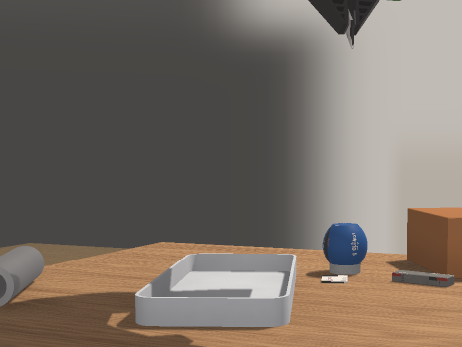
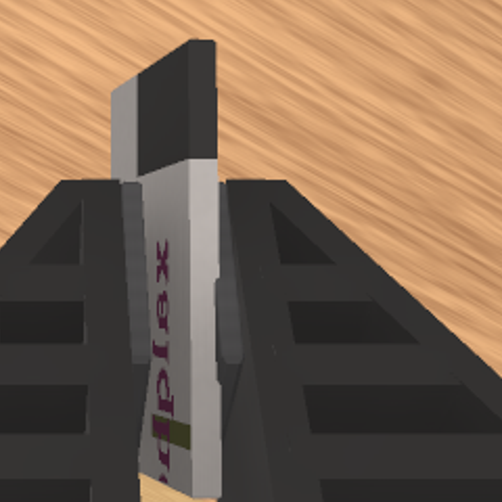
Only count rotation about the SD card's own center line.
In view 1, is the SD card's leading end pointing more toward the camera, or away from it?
Toward
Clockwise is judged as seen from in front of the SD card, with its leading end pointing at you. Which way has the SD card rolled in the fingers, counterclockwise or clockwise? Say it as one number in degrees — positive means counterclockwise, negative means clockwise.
10
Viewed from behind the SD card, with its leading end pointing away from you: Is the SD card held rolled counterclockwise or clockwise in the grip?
Clockwise
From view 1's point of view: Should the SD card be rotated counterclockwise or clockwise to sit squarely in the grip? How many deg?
Clockwise, 10°
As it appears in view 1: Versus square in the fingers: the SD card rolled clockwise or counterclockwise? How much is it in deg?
Counterclockwise, 10°
